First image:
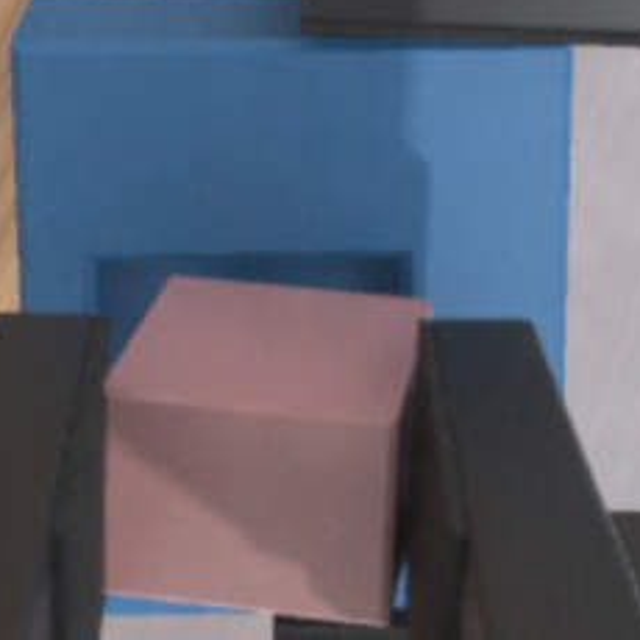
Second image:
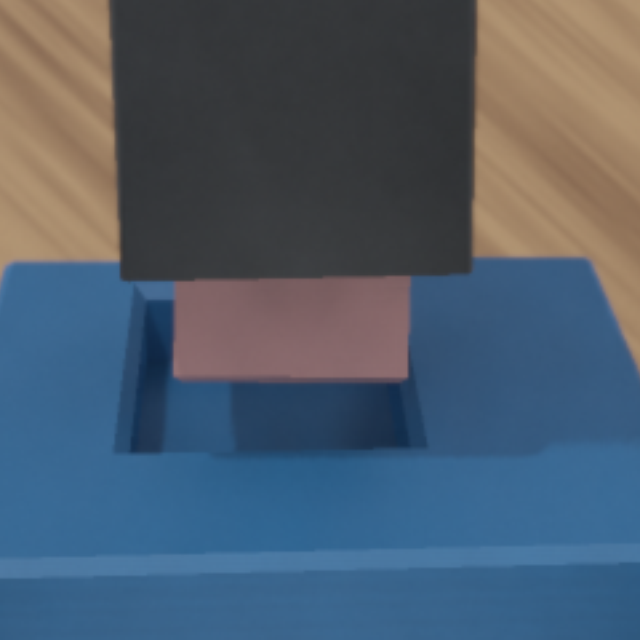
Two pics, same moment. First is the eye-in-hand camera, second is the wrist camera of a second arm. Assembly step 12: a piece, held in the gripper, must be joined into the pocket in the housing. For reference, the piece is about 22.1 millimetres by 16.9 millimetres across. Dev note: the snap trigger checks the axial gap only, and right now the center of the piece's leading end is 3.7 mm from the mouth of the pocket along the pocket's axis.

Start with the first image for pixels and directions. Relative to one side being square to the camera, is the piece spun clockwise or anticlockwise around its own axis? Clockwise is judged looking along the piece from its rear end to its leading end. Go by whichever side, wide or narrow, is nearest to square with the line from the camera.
Anticlockwise
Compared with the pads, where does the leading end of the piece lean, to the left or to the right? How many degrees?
Right, 11°
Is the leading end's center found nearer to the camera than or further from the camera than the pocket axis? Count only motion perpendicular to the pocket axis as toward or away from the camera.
Nearer
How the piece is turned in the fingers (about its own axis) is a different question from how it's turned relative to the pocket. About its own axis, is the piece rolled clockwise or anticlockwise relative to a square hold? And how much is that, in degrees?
0°
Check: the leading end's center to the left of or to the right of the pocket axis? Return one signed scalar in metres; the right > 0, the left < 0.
0.0043
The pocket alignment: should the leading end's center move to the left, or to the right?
Left
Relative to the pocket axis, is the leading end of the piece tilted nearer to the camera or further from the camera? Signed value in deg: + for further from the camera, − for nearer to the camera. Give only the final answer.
1
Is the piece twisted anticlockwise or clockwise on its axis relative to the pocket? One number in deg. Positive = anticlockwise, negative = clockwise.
-2
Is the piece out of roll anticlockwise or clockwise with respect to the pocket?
Clockwise
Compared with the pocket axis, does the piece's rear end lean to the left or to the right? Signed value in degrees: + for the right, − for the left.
-11
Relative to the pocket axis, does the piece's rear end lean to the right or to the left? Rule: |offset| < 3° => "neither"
Left
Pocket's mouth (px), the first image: (249, 376)
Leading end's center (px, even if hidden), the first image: (298, 378)
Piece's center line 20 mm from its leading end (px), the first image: (249, 497)
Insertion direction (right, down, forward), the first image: [-0.06, -0.21, 0.98]
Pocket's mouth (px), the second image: (268, 358)
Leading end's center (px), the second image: (291, 341)
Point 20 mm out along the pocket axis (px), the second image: (272, 125)
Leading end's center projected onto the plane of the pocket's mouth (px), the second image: (290, 384)
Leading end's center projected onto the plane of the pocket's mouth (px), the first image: (298, 358)
